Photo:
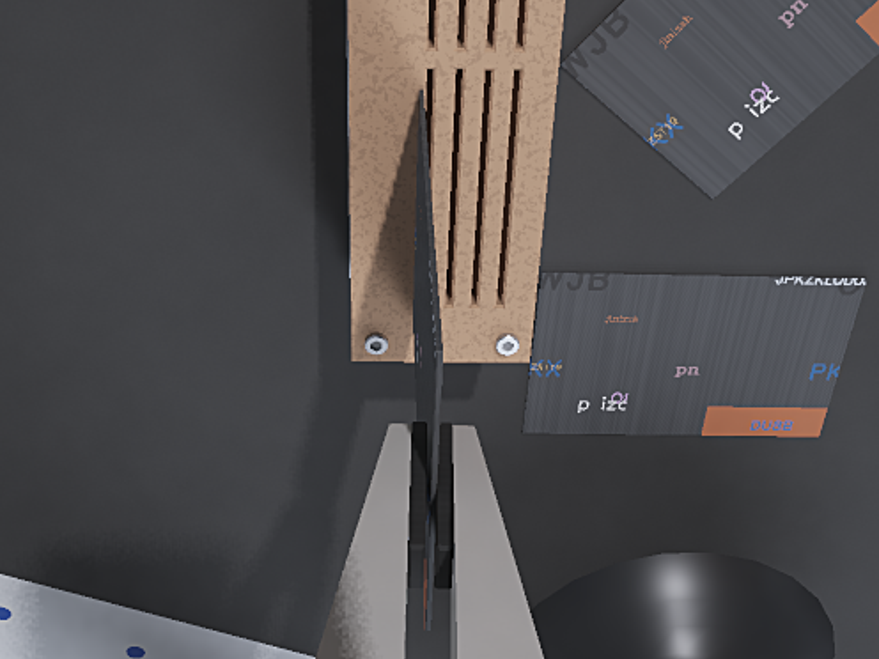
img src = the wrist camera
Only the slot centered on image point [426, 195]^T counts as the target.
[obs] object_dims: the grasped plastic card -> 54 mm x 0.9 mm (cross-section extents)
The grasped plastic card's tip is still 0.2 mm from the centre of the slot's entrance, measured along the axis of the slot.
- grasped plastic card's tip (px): (417, 211)
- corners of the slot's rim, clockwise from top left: (426, 75), (433, 75), (425, 301), (420, 301)
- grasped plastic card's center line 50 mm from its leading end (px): (425, 355)
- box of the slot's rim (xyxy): [420, 75, 433, 301]
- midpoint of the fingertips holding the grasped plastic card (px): (431, 441)
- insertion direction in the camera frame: [-0.03, -0.55, 0.83]
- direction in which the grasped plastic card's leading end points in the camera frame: [-0.03, -0.55, 0.83]
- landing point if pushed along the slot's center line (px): (417, 211)
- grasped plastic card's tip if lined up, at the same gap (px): (426, 196)
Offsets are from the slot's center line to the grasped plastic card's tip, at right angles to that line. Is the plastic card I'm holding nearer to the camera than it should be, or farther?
It's farther than it should be.
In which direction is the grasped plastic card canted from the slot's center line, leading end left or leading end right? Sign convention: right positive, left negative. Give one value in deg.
0
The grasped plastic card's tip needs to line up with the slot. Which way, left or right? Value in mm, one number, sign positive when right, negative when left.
2.0
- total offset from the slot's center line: 4.0 mm
